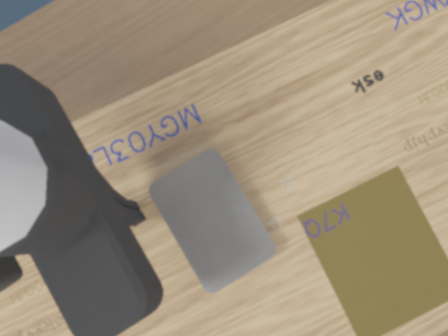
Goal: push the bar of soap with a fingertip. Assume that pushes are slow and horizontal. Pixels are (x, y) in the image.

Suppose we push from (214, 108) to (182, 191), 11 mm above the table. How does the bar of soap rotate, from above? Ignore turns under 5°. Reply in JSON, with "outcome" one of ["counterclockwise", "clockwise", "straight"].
{"outcome": "counterclockwise"}
